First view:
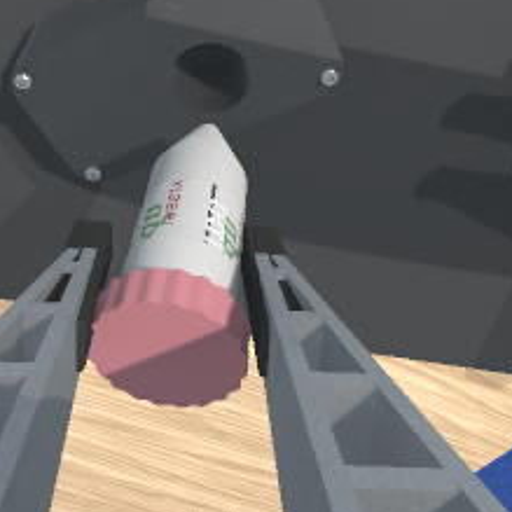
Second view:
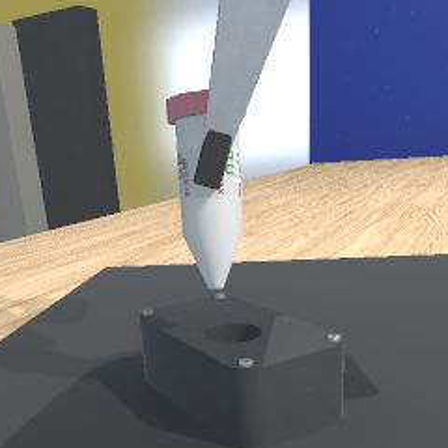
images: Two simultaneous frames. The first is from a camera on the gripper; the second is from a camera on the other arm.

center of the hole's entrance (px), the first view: (210, 79)
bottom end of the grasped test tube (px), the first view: (208, 132)
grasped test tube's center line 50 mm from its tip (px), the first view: (180, 278)
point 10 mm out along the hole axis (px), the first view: (210, 98)
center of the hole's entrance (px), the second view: (232, 332)
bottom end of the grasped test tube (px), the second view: (215, 287)
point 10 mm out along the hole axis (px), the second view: (231, 308)
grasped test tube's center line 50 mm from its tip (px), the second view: (208, 149)
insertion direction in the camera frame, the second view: [0.08, 0.93, 0.35]
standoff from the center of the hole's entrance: 18 mm
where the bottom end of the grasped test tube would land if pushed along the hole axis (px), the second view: (218, 333)
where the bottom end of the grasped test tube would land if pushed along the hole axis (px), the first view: (207, 95)
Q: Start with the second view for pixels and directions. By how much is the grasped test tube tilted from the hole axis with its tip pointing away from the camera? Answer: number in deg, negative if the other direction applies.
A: -7.5
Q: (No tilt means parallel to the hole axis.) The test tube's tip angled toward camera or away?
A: toward
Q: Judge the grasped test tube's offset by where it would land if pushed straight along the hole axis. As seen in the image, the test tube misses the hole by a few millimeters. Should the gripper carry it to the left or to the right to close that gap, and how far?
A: To the right, 5 mm
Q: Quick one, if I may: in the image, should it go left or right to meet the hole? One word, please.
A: right
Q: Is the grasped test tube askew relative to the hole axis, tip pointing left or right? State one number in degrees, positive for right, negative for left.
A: -0.3
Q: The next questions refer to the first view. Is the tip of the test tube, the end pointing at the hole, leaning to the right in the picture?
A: Yes
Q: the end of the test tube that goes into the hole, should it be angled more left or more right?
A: left
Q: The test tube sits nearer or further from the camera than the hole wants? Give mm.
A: Further, 5 mm.
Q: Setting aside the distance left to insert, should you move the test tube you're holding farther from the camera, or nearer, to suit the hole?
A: Nearer
